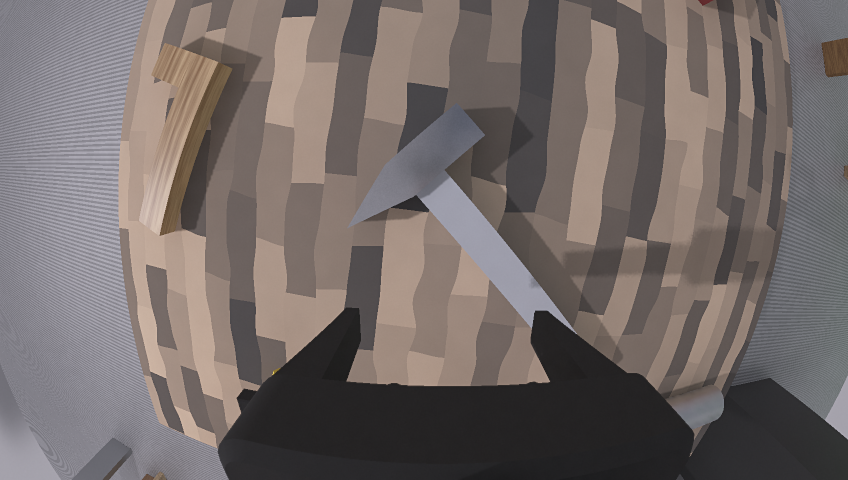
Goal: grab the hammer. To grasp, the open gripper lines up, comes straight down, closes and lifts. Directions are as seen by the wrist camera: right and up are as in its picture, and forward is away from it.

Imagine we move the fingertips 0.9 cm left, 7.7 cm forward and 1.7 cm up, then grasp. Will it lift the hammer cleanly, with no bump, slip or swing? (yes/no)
no

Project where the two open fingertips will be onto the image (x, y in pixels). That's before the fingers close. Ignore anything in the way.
(367, 270) and (483, 272)

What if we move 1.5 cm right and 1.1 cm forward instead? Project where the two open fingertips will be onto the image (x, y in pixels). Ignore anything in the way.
(395, 319) and (553, 319)

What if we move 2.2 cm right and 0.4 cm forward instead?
(410, 322) and (572, 321)

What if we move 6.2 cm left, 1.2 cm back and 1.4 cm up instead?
(224, 293) and (392, 304)

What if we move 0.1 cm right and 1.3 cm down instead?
(362, 351) and (531, 353)

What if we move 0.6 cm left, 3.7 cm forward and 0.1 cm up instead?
(361, 305) and (501, 308)

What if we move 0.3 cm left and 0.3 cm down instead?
(354, 330) and (526, 332)

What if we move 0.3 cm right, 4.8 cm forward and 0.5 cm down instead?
(380, 312) and (511, 314)

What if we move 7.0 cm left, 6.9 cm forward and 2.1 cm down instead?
(282, 323) and (393, 331)
